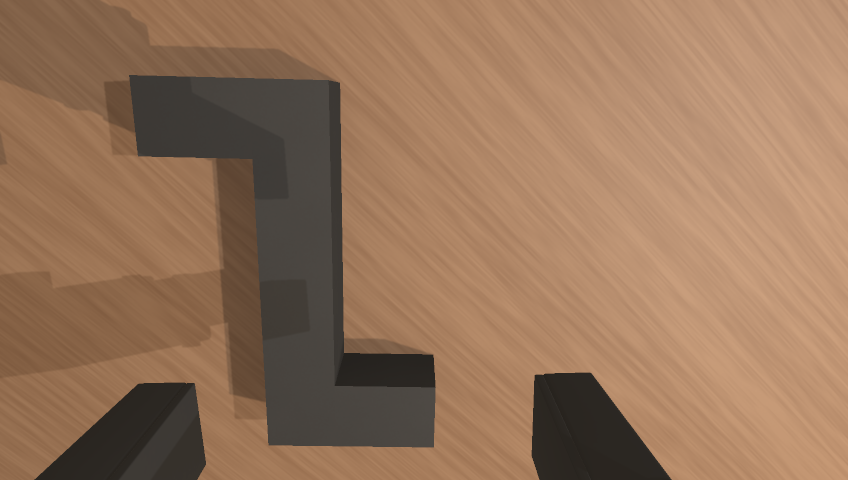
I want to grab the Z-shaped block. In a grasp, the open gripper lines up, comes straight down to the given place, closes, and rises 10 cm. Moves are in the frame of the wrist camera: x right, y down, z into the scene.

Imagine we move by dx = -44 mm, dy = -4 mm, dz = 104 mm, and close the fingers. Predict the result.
It's held firmly, and lifts cleanly.

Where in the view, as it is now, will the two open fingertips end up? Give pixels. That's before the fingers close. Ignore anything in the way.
[197, 316] and [356, 313]
